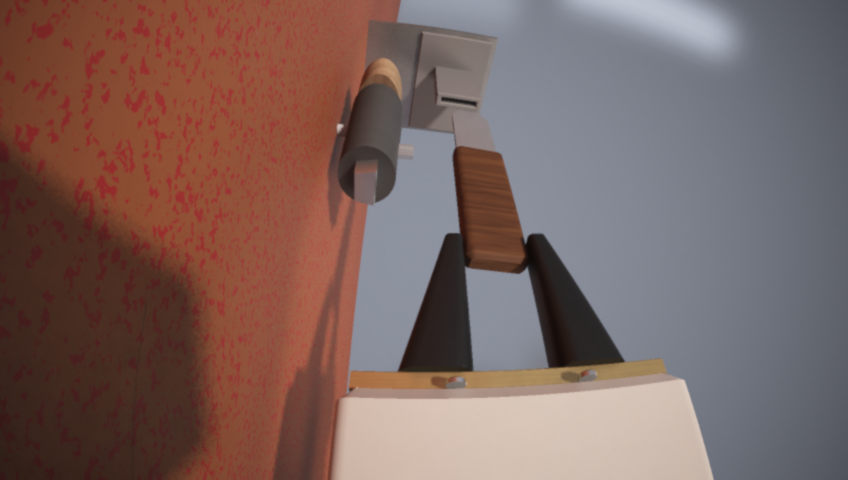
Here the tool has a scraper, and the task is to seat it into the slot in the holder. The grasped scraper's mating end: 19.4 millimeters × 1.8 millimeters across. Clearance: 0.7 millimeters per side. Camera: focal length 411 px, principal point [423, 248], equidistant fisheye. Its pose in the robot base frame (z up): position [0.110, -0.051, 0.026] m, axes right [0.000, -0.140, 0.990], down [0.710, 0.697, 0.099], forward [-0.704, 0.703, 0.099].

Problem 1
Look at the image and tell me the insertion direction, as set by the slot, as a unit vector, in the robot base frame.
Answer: [-1.00, 0.00, 0.00]

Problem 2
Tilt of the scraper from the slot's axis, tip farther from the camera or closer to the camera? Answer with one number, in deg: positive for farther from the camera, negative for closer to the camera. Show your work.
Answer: Tip at [468, 112]
50 mm back along its center line: [478, 161]
If it were straight, that would be at [478, 161]
The difference has a component of 0.0 px farther from the camera
At about 1.83 px/mm, that's 0.0 / 1.83 = 0.0 mm
Its back end leans asin(0.0 / 50) = 0° that way
=> 0

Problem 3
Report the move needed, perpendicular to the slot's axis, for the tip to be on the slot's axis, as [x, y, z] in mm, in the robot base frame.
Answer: [0.0, 2.3, -3.9]

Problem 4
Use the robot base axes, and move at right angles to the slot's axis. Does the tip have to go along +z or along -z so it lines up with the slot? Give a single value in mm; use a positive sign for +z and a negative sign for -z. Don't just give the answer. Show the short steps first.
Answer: Move right ≈ -4.5 mm, along [0.00, -0.35, 0.94]
Move farther from the camera ≈ 0.7 mm, along [0.00, 0.94, 0.35]
z: -4.5 × 0.94 + 0.7 × 0.35 = -4.0 mm
=> -4.0

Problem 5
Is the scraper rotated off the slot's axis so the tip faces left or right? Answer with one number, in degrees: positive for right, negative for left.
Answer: 0

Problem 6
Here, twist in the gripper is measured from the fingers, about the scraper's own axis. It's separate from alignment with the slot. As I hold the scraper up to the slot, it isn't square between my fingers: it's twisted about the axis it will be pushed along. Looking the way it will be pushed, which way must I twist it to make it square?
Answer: Counterclockwise

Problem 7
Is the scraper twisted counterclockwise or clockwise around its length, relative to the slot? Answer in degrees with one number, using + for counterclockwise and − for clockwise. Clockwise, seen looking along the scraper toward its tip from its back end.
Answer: -2
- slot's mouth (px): [458, 102]
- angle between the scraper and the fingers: 0 degrees
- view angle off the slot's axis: 25 degrees
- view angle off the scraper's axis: 27 degrees
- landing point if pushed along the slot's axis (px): [465, 99]
